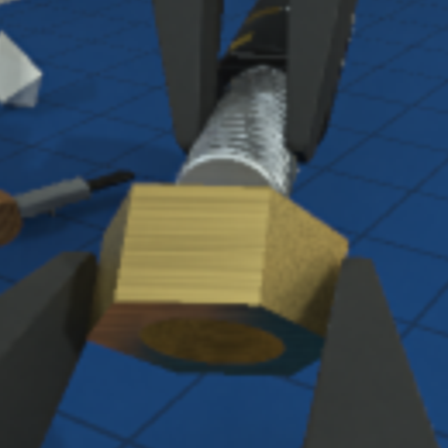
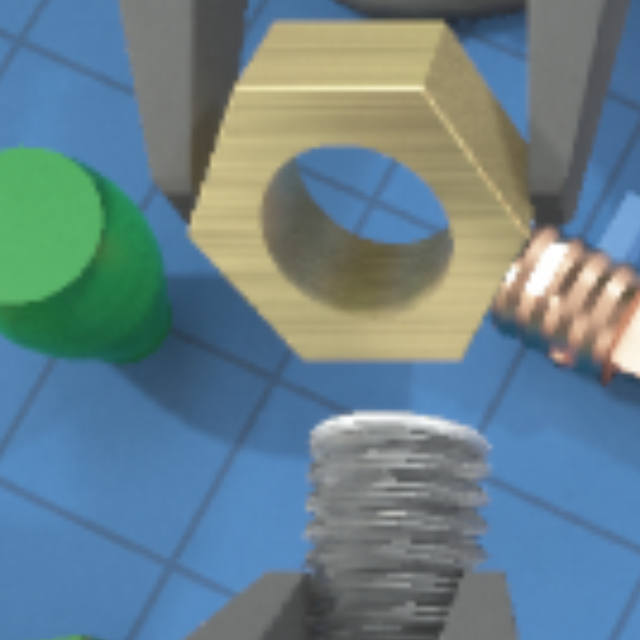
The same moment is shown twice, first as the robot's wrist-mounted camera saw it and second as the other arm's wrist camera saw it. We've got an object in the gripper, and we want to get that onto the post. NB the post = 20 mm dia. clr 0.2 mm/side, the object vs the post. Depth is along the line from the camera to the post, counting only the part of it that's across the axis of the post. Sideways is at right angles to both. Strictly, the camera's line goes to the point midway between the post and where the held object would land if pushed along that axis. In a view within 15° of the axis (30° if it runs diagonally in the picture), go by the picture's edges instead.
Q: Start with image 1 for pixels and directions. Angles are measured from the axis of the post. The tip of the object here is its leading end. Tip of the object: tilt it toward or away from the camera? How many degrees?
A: Away, 33°
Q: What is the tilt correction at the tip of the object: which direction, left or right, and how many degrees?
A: Right, 13°
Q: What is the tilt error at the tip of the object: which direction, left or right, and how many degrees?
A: Left, 13°
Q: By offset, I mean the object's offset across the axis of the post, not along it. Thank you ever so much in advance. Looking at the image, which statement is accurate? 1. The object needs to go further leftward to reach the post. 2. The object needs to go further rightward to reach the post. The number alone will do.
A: 1
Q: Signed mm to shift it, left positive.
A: 1 mm
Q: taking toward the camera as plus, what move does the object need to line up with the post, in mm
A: -7 mm
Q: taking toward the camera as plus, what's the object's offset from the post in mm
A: +7 mm
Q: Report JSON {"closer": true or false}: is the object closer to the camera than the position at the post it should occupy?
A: {"closer": true}
